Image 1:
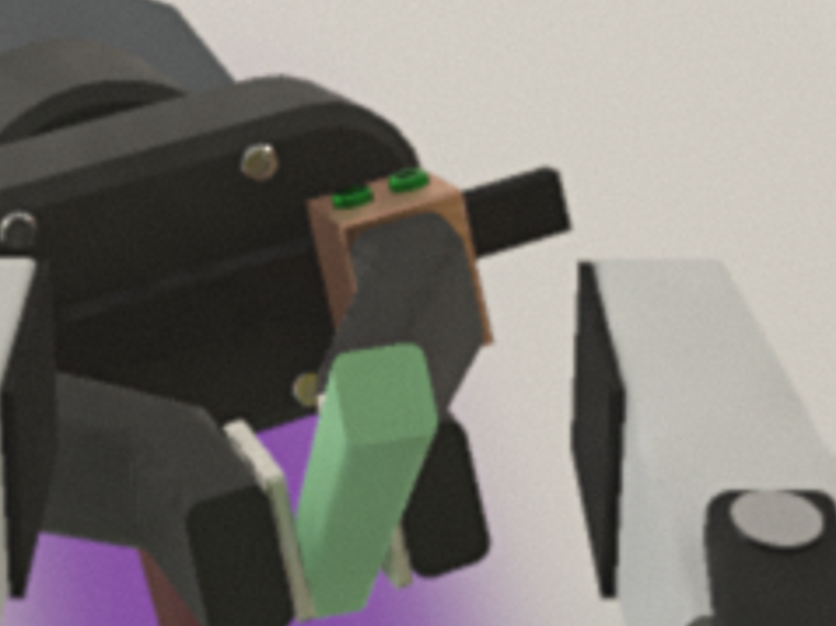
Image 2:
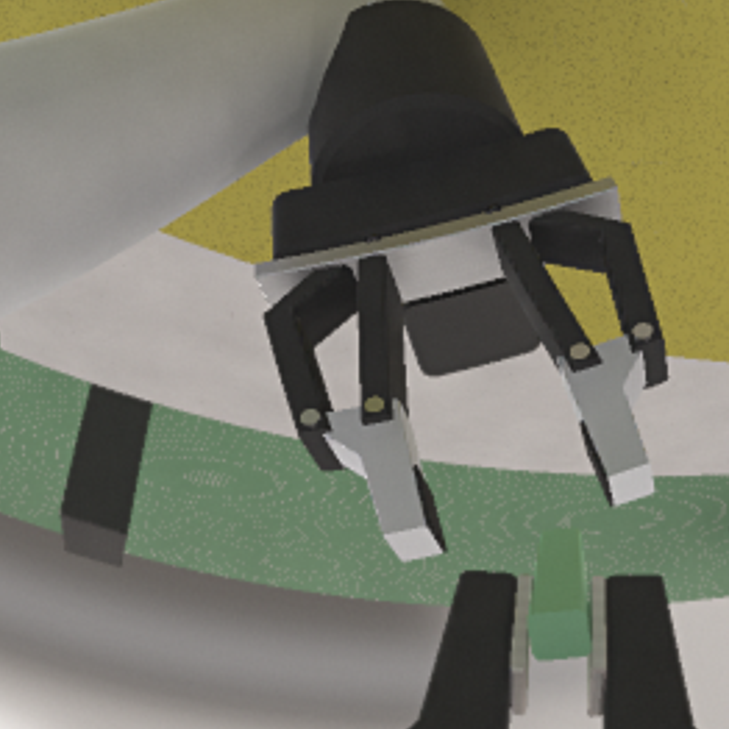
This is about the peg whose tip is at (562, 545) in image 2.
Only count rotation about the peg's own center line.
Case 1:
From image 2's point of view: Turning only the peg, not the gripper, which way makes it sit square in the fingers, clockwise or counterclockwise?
Clockwise
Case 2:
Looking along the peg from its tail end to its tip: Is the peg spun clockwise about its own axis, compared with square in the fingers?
No
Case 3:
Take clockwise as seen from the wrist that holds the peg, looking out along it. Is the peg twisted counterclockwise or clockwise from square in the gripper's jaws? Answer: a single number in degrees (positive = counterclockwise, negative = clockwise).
+9
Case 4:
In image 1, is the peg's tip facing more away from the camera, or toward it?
Toward
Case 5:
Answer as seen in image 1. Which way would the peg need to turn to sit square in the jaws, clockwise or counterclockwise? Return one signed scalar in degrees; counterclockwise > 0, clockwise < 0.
+9
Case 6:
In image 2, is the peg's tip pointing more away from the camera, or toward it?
Away
